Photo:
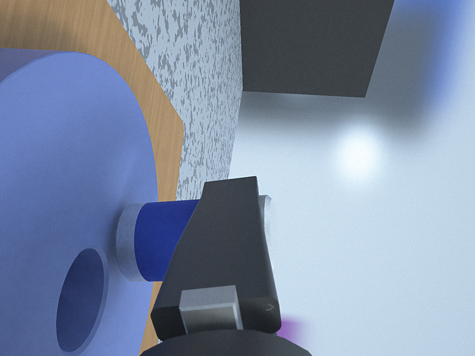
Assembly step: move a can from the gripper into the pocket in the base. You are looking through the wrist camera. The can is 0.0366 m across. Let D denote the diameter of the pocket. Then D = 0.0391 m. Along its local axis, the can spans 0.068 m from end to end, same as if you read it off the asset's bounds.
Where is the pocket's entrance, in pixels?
[86, 298]
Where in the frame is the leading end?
[130, 242]
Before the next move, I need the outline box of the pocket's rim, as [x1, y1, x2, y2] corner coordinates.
[58, 248, 107, 352]
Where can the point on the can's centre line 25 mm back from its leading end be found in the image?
[181, 239]
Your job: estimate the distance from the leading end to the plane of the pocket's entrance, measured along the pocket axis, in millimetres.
4
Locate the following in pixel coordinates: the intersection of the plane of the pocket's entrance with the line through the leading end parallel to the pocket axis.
[122, 241]
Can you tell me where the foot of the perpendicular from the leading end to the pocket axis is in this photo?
[96, 300]
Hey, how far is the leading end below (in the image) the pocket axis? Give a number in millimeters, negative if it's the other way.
-25
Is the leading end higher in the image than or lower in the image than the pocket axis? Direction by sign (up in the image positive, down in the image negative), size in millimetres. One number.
25
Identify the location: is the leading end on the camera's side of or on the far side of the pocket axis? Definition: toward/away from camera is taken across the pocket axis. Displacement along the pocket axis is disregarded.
Far side
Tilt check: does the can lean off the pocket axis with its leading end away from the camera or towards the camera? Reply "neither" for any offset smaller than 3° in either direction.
Away
